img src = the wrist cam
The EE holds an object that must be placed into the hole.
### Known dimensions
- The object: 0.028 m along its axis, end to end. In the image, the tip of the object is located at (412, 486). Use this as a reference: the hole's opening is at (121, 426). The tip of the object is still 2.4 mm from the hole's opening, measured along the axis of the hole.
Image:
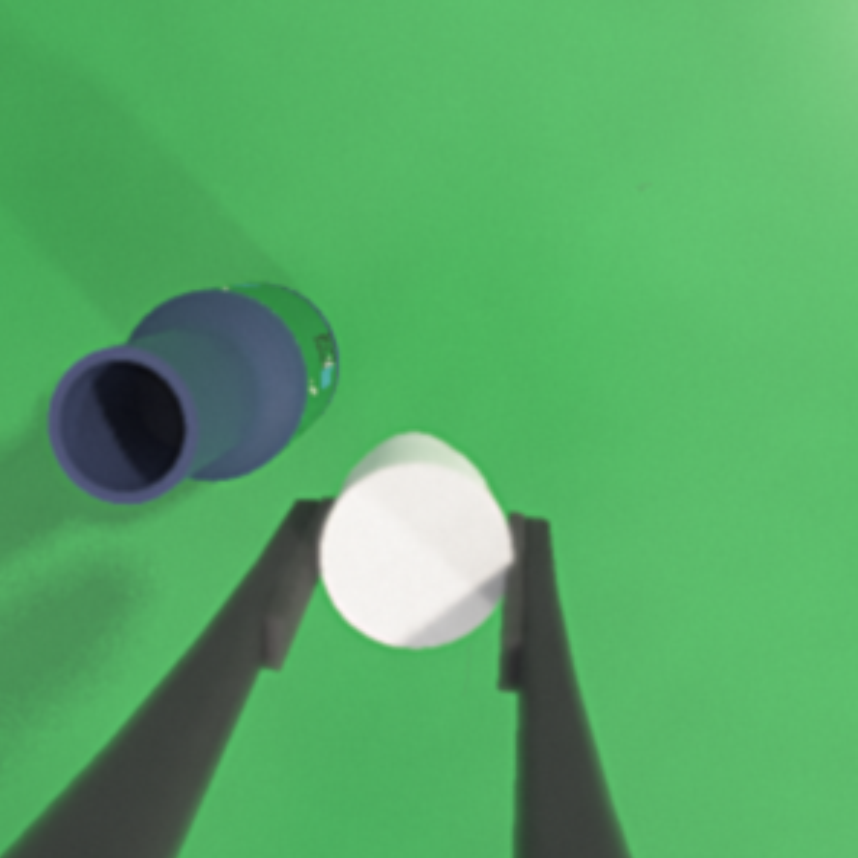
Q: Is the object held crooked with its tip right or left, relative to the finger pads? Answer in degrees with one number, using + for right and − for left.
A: -5
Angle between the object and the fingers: 9°
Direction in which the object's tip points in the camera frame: [-0.01, -0.13, 0.99]
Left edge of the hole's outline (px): (58, 425)
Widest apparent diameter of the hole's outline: 135 px
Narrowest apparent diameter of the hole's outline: 125 px
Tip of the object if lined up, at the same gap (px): (114, 429)
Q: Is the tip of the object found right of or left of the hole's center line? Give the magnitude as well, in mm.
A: Right, 30.6 mm
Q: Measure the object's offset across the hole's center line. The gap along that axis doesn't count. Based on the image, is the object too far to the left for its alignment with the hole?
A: No
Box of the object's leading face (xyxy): [359, 433, 466, 539]
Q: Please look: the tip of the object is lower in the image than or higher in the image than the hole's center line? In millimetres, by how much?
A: Lower, 5.3 mm
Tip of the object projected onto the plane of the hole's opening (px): (414, 482)
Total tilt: 5°
